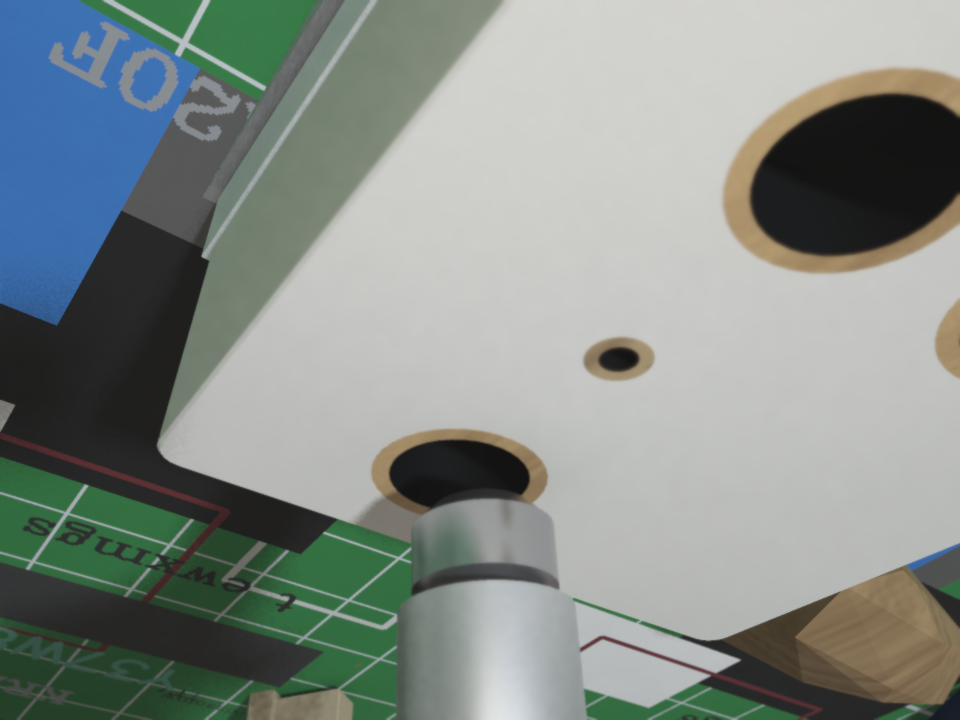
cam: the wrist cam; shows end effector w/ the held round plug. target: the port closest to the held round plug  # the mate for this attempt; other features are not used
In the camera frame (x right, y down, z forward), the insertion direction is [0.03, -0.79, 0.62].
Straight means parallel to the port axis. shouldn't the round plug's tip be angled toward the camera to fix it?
no
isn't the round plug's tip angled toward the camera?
yes
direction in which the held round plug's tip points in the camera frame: [-0.04, -0.83, 0.56]
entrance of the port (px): [459, 477]
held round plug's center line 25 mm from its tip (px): [490, 703]
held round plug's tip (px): [481, 510]
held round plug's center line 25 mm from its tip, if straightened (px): [476, 699]
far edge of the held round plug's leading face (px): [480, 531]
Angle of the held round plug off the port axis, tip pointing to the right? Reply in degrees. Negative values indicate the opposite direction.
-4
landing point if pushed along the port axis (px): [483, 477]
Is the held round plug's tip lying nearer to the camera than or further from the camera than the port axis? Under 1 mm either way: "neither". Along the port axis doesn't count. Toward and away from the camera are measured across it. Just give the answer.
neither
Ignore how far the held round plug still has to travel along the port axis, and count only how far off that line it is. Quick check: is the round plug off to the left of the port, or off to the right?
It's off to the right.
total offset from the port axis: 3.3 mm
